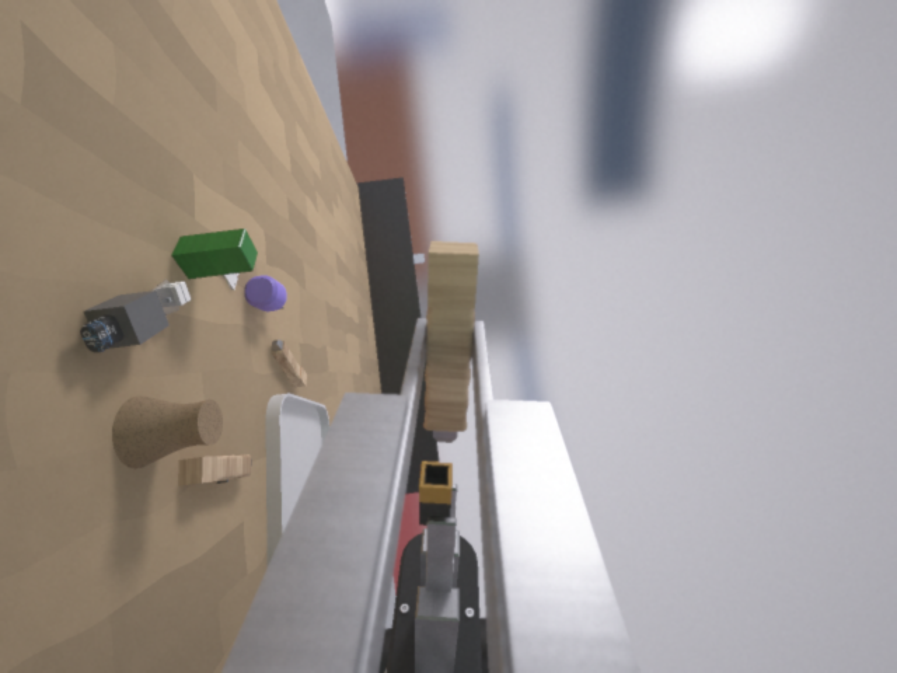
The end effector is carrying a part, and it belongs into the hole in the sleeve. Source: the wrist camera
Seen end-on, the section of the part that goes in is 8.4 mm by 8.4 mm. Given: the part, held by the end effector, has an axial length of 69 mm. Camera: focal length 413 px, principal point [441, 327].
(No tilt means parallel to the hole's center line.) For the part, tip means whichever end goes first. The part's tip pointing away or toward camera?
toward
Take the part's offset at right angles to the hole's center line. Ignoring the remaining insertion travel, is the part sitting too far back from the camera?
Yes.
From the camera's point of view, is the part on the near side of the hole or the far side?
The far side.
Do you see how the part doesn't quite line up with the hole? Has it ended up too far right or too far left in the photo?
It's ended up too far right.
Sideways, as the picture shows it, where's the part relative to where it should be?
Too far right
